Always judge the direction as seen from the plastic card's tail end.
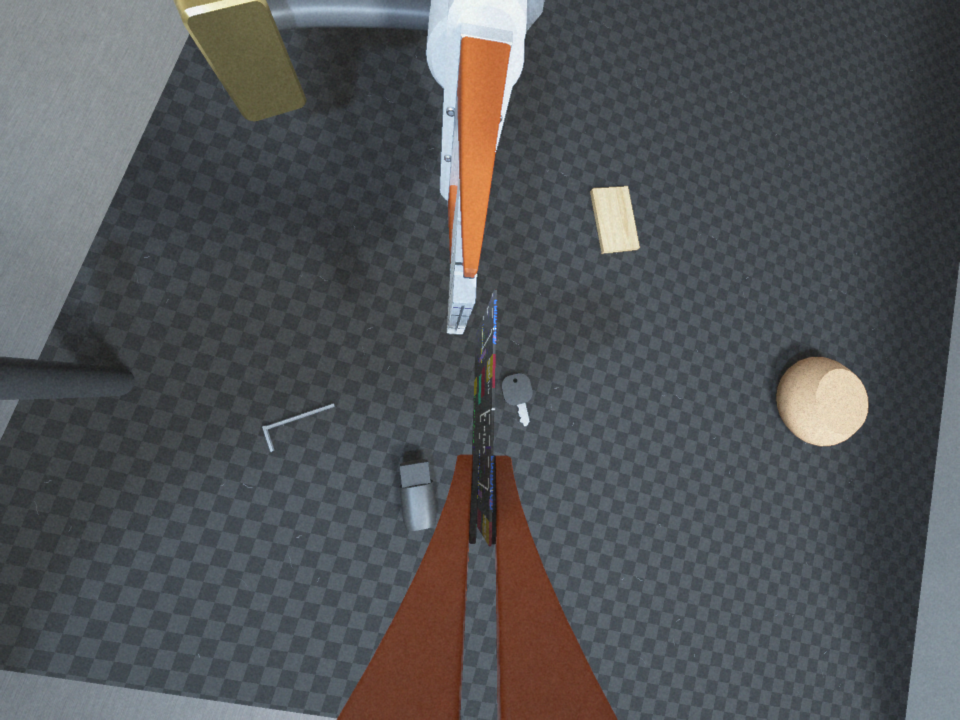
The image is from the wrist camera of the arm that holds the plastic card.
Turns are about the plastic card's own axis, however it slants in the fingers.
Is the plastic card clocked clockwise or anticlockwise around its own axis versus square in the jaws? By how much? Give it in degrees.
Clockwise, 8°

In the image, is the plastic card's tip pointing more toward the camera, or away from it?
Away

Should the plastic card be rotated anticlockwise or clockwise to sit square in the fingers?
Anticlockwise
